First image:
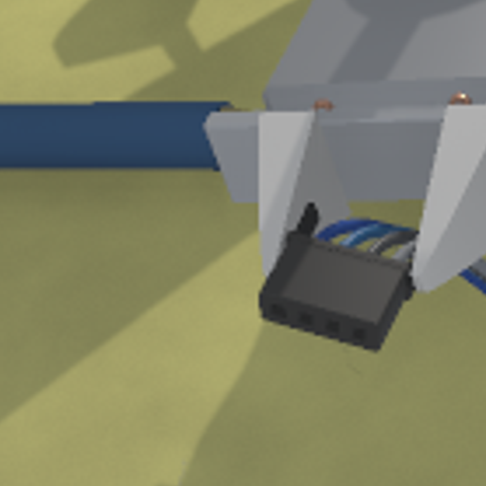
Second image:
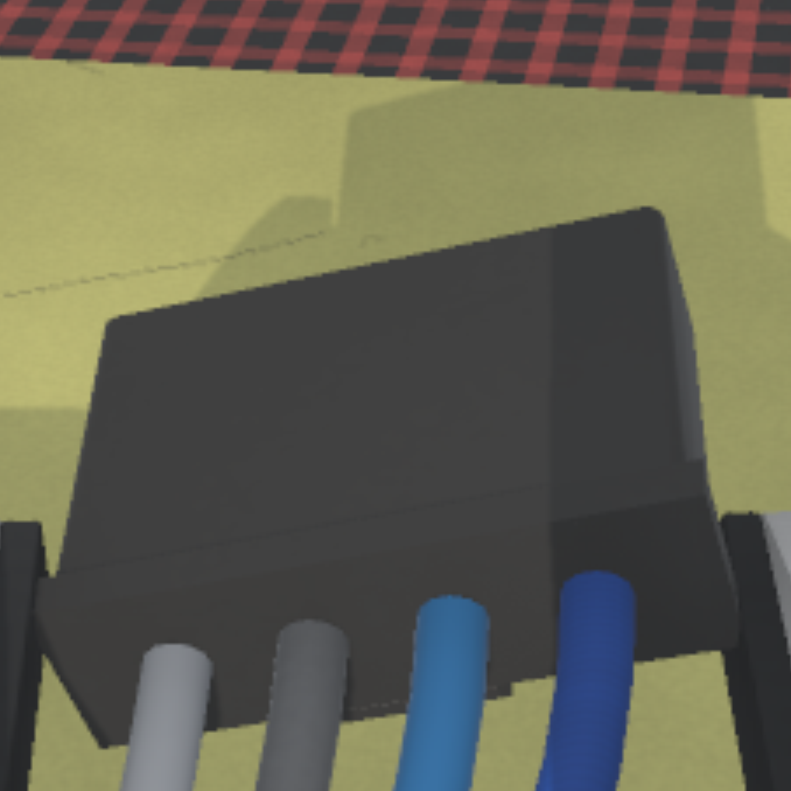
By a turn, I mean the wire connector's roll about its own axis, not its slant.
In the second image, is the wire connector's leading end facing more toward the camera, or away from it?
away
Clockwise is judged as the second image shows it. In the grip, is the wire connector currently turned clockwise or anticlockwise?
anticlockwise
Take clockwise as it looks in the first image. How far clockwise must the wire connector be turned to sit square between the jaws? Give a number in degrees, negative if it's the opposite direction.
-16.7
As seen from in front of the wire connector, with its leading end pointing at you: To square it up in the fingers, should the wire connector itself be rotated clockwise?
no
